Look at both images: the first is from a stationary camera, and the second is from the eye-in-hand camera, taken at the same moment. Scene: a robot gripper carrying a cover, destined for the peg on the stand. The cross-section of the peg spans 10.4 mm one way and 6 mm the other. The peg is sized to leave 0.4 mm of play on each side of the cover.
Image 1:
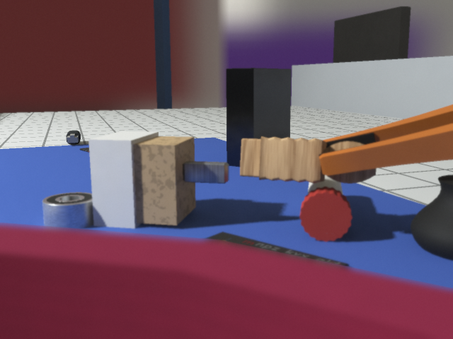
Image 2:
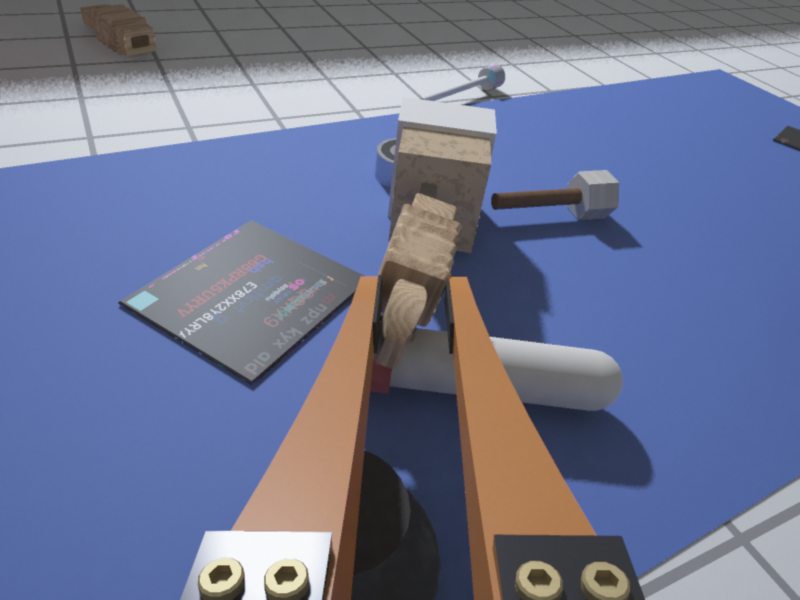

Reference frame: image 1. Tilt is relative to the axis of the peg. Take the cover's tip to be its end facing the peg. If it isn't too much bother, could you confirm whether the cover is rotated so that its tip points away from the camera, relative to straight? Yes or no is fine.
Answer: Yes
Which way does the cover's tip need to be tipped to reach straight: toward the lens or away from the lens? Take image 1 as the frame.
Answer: Toward the lens, by 6°.
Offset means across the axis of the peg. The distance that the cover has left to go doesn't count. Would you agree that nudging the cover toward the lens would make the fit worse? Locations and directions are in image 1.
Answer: Yes
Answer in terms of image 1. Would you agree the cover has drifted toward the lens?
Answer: Yes
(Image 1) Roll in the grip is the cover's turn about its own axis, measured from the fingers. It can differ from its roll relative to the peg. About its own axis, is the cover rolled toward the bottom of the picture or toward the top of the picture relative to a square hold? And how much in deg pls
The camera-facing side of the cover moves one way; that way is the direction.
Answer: up, 17°
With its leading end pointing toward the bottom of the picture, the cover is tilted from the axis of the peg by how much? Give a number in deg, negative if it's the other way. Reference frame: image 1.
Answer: -1
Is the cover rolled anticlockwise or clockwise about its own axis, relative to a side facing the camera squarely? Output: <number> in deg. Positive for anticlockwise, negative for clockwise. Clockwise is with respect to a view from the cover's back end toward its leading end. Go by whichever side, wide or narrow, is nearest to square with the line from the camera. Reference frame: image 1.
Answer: 0
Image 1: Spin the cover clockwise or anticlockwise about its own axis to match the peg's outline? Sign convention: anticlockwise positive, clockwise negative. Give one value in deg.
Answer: 10
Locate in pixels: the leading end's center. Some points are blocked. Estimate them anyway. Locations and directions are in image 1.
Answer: (244, 157)
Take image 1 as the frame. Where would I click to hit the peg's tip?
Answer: (228, 172)
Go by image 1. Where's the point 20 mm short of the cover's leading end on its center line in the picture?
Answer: (283, 159)
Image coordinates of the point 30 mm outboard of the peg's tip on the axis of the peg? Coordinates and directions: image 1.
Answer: (287, 175)
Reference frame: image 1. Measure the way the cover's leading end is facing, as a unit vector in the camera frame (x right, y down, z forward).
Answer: [-0.95, -0.05, 0.31]
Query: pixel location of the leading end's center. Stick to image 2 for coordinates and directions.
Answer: (428, 221)
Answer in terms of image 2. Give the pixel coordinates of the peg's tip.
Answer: (424, 227)
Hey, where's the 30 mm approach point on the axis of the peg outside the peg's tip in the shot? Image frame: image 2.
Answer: (419, 280)
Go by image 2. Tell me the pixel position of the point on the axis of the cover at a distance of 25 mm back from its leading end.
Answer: (415, 265)
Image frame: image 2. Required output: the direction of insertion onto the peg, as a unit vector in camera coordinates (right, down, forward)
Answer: [0.08, -0.65, 0.76]
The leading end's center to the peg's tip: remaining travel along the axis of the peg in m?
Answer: 0.008 m
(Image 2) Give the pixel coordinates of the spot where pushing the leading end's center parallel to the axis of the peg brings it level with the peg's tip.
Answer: (429, 208)
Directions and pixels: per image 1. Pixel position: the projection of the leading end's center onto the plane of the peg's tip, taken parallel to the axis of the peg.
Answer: (228, 157)
